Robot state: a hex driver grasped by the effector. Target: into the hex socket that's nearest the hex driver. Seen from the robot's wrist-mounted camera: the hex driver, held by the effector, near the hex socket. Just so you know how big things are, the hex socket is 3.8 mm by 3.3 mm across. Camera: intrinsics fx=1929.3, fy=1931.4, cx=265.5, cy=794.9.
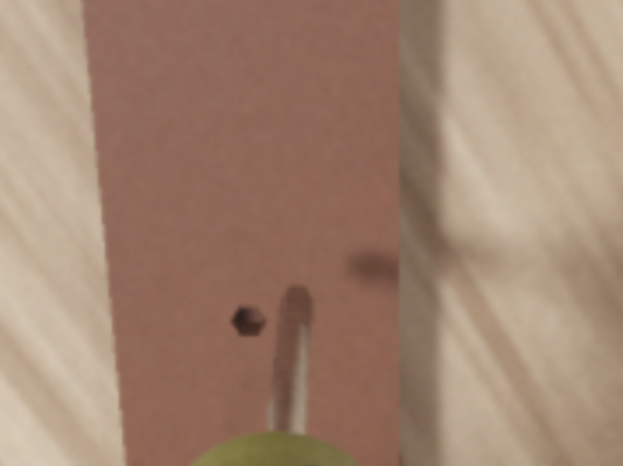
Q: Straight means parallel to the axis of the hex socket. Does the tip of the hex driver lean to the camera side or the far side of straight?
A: It leans to the far side, by 2.3°.
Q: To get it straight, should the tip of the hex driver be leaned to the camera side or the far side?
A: Lean it 2.3° to the camera side.
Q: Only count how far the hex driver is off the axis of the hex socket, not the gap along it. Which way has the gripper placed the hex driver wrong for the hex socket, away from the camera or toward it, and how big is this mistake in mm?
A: Toward the camera, 8.2 mm.
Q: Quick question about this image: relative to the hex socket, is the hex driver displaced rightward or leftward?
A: It's displaced rightward.
